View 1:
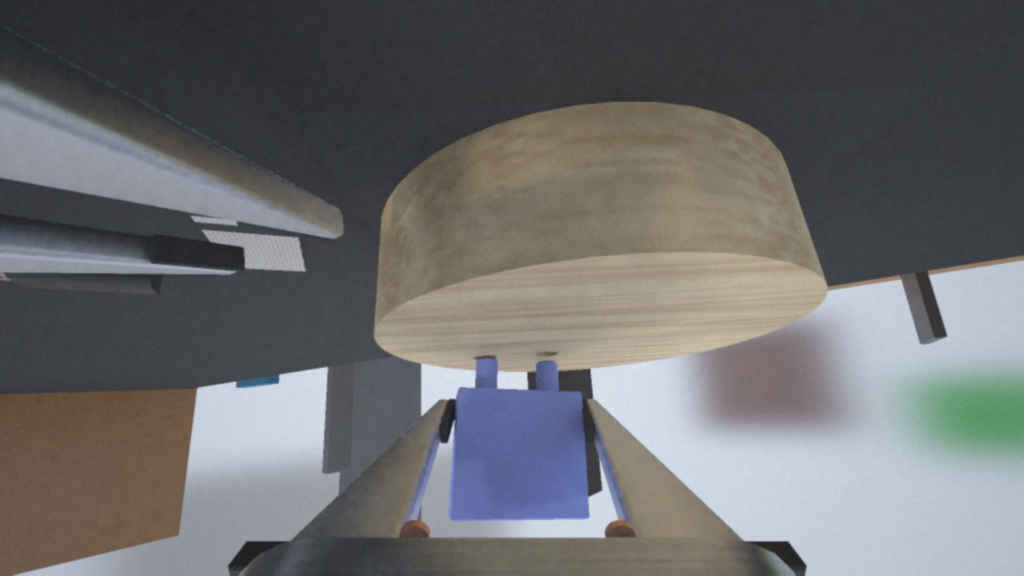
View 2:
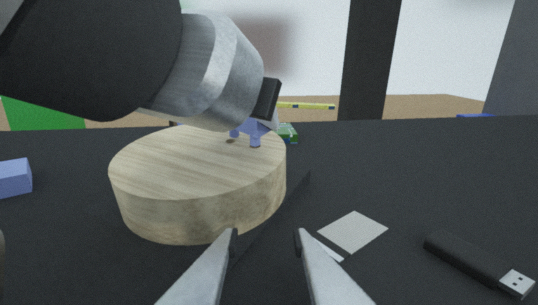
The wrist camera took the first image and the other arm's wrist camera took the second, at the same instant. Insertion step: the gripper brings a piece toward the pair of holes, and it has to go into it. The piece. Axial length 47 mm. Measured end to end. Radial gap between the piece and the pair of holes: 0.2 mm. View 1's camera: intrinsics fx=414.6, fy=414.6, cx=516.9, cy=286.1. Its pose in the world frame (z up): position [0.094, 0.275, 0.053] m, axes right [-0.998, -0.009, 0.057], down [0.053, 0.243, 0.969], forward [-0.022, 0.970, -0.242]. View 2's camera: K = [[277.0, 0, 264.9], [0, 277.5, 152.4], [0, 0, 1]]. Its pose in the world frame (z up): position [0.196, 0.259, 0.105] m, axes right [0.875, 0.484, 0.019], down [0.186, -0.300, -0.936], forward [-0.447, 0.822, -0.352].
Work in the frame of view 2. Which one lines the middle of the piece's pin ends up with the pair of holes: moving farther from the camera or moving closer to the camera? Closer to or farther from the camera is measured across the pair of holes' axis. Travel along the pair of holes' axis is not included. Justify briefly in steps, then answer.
View 2: tip at (244, 140), pair of holes at (242, 143)
View 1: tip at (517, 361), pair of holes at (515, 356)
Let g be the gap along the axis, d the offset away from view 2's camera, and s the offset to the right in view 2
s ≈ 1.7 mm
In view 2 it looks 2.4 mm out along the axis: 0.91 g + 0.41 d = 2.4
In view 1 it looks 0.4 mm across the axis (right is positive): 0.56 d - 0.83 s = 0.4
Solving: g = 1.2 mm, d = 3.2 mm
Answer: closer

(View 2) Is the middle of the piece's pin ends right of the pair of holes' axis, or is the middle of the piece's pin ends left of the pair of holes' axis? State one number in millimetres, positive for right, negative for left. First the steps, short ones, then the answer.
Tip at (244, 140), pair of holes at (242, 143)
Gap along the axis ≈ 1.2 mm
Pushed straight in, it lands at (244, 141)
Its miss has a component of 2.4 px right
Scale that way ≈ 1.4 px/mm
Offset = 2.4 / 1.4 = 1.7 mm
Answer: +1.7

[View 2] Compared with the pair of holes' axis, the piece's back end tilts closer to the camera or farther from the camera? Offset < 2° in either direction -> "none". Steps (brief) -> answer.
If it were straight, the piece would be seen about 67° from end-on
It's seen about 61° from end-on
Its back end leans 67 - 61 = 6° closer to the camera, so its tip points farther from the camera
Answer: closer

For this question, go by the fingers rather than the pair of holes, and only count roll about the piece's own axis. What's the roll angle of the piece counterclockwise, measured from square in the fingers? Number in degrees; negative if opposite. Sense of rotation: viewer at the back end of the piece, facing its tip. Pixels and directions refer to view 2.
-11

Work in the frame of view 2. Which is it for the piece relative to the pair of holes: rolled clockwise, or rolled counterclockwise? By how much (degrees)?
11° clockwise

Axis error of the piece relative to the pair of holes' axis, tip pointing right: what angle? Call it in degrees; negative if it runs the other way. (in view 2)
0

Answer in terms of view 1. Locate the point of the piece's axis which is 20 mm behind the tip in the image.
(517, 423)

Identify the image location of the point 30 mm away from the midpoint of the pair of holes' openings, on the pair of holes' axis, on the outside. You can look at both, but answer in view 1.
(521, 453)

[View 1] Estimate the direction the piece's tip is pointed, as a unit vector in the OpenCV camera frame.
[0.00, -0.90, 0.43]

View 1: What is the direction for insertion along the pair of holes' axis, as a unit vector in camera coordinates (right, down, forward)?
[-0.06, -0.94, 0.35]

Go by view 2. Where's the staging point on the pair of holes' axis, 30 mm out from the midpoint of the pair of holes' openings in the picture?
(239, 102)

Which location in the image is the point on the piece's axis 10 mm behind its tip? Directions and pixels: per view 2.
(243, 127)

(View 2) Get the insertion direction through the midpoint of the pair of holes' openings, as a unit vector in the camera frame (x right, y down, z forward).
[0.04, 0.90, 0.44]

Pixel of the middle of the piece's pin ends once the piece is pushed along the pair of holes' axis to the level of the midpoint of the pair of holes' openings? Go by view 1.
(517, 358)
